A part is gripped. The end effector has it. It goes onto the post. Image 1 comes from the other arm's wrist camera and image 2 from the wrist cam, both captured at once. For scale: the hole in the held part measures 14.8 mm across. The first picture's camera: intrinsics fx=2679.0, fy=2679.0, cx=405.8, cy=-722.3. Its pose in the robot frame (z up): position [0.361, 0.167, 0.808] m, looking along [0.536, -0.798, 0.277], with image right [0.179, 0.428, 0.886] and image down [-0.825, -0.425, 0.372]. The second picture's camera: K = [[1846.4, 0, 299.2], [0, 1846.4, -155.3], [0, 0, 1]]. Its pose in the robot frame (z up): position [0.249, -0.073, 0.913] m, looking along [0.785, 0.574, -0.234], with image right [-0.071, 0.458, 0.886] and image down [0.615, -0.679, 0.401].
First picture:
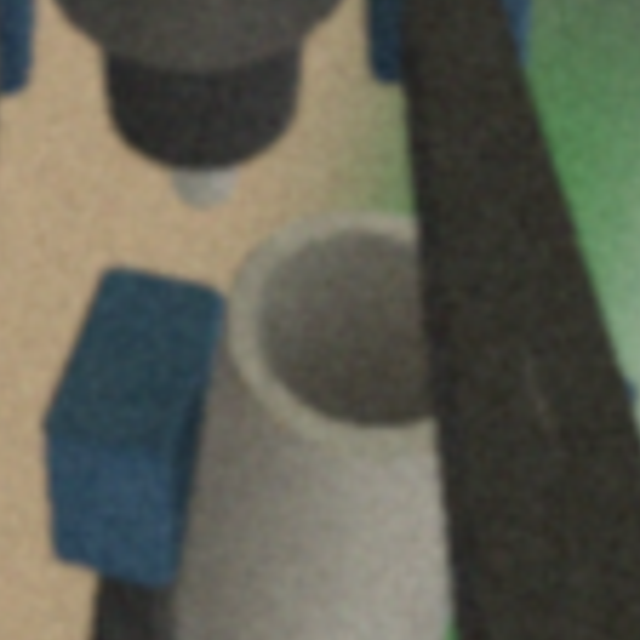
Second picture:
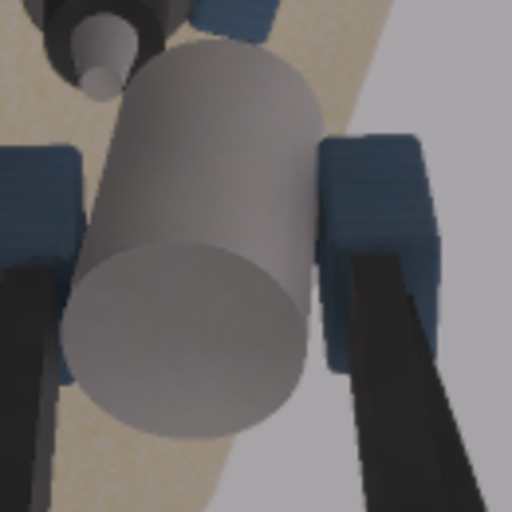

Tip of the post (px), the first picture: (204, 182)
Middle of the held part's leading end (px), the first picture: (369, 327)
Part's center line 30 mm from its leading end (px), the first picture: (309, 612)
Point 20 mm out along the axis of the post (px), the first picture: (207, 392)
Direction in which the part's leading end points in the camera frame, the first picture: [0.15, -0.85, -0.50]
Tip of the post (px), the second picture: (101, 84)
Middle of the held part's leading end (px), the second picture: (221, 126)
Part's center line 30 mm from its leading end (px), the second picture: (183, 342)
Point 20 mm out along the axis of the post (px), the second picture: (93, 211)
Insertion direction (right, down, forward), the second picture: [-0.06, -0.42, 0.90]
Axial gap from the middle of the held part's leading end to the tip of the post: 9.0 mm
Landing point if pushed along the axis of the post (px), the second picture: (219, 73)
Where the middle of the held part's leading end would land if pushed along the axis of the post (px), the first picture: (372, 229)
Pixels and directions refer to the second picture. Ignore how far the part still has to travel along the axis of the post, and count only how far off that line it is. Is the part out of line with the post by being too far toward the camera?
Yes
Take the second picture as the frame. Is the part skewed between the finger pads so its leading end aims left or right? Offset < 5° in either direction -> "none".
Right
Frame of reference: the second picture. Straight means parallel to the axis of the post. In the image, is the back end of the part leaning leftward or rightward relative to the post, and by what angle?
Leftward, 7°
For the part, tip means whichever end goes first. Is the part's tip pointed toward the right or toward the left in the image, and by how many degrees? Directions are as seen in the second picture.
Toward the right, 7°
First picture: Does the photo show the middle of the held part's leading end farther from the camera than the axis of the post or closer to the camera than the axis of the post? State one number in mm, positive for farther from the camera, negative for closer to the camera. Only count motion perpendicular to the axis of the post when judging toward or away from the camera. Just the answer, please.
-3.7
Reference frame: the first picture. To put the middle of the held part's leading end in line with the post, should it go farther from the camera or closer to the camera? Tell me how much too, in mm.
Farther, 3.7 mm
